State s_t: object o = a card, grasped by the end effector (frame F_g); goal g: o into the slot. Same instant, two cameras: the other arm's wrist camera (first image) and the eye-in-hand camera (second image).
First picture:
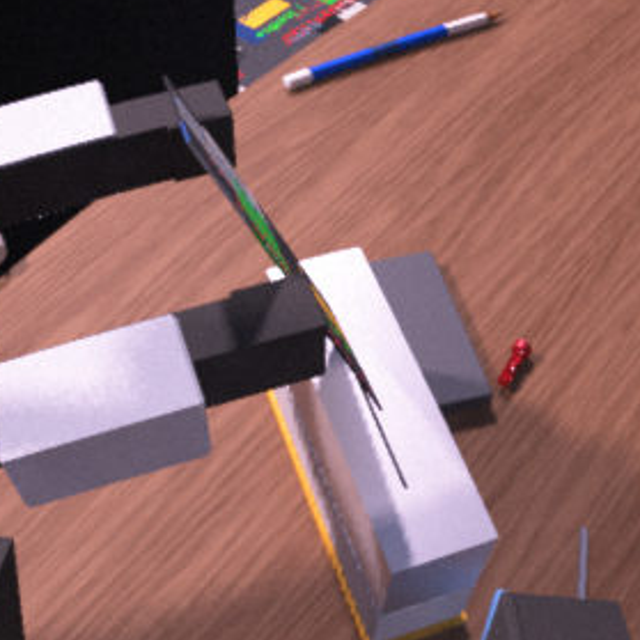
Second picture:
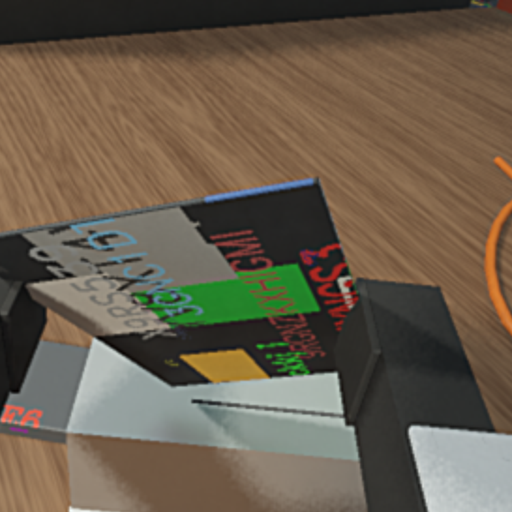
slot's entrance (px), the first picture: [370, 407]
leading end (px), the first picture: [353, 354]
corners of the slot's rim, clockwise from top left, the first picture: [337, 337], [341, 336], [407, 484], [402, 486]
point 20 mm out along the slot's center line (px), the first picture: [376, 368]
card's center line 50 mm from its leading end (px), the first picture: [257, 219]
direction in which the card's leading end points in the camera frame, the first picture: [0.50, 0.60, 0.63]
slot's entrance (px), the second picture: [291, 410]
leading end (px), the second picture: [272, 376]
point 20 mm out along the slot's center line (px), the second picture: [304, 361]
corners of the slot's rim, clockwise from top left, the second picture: [195, 399], [385, 418], [386, 422], [195, 403]
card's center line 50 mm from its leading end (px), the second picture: [206, 307]
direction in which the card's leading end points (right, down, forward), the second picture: [0.30, 0.51, 0.80]
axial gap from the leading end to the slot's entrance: 17.2 mm
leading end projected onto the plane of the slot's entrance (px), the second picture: [262, 418]
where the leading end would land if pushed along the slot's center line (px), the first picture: [350, 388]

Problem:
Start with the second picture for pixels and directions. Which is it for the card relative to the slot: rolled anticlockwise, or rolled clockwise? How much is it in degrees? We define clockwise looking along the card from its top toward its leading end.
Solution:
0 degrees

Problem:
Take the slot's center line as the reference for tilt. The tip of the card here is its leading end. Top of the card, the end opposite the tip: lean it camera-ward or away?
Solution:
Away

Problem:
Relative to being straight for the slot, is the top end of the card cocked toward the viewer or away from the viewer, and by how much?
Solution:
Toward the viewer, 30°

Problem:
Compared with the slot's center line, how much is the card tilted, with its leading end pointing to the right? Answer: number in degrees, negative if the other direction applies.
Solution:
+16

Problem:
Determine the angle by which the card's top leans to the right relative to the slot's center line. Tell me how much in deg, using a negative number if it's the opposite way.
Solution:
-16

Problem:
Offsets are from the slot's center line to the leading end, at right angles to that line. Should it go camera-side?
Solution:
No.

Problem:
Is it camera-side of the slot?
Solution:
Yes.

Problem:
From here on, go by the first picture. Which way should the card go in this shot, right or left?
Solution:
It should go right.
